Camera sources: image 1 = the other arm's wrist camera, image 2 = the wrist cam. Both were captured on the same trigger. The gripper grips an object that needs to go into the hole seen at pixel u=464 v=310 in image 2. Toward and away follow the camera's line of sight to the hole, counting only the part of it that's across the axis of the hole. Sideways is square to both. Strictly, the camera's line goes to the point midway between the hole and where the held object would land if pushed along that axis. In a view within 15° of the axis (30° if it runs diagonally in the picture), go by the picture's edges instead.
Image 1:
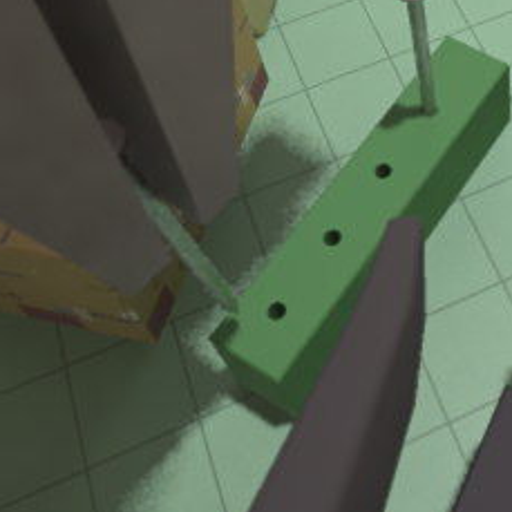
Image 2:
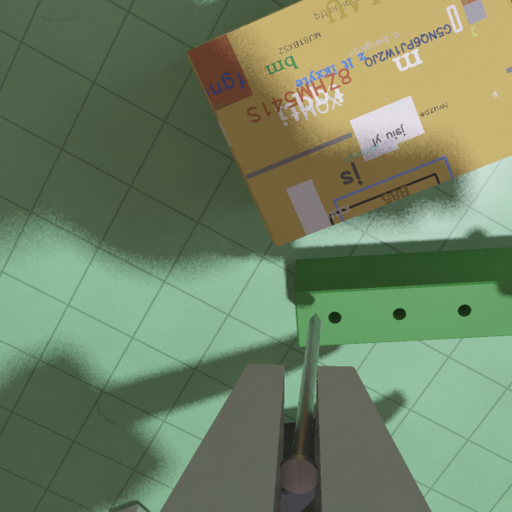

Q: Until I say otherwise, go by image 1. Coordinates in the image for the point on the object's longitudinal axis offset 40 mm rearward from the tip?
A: (150, 204)

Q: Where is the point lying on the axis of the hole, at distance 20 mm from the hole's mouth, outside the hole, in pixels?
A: (369, 111)

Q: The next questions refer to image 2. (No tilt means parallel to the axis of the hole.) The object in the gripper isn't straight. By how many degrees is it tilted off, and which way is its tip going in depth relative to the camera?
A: 2°, tip away from the camera

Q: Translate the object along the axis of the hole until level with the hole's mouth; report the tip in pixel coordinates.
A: (315, 305)

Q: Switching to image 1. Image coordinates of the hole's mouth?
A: (383, 171)

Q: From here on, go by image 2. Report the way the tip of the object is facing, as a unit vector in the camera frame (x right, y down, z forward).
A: [0.08, -0.25, 0.97]

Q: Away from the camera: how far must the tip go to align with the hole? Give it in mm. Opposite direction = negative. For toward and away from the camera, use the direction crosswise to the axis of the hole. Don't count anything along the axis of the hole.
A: 10.3

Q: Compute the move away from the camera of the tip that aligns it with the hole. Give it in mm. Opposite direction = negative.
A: 10.3

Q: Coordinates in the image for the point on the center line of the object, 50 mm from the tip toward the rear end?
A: (301, 448)

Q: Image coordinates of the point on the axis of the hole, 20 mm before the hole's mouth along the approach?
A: (485, 354)

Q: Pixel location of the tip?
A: (316, 314)

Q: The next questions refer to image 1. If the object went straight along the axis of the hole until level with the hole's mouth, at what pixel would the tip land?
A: (243, 322)

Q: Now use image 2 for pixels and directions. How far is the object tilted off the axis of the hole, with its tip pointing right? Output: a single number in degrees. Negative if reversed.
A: 3

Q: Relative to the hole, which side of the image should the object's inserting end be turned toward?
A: Left

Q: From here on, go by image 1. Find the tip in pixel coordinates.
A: (238, 312)

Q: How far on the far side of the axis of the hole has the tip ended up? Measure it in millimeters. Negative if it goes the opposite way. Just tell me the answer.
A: -17.6

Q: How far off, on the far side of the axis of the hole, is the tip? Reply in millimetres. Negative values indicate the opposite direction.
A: -17.6

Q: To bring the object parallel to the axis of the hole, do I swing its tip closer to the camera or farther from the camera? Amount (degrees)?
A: 0°
